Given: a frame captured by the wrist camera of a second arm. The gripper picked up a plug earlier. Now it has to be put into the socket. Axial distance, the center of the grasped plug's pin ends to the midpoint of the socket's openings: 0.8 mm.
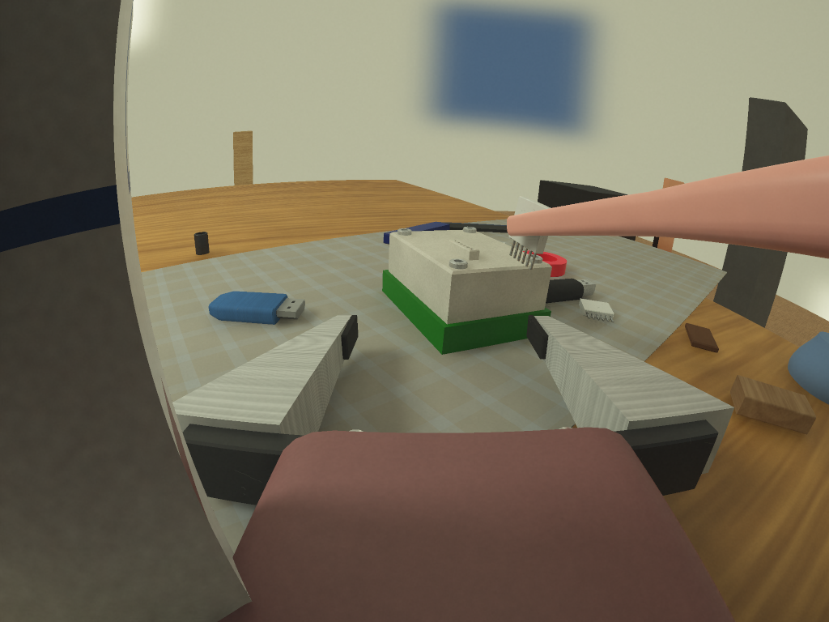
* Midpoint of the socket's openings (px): (463, 244)
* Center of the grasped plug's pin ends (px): (520, 262)
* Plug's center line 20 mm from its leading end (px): (535, 208)
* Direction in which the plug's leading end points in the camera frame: [-0.18, 0.88, 0.44]
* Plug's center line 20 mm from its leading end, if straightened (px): (527, 206)
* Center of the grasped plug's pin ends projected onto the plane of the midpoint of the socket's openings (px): (520, 264)

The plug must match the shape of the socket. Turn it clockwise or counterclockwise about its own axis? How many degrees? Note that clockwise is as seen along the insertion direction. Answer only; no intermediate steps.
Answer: Counterclockwise, 1 degree

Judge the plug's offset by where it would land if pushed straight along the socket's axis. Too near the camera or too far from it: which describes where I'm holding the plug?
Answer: Too near the camera.

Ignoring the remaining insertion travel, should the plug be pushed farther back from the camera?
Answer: Yes.

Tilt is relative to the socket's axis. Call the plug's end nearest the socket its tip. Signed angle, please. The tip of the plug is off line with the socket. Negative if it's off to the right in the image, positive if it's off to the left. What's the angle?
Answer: 8°

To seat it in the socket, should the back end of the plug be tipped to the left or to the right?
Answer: left

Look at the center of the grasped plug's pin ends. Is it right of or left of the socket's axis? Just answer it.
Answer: Right
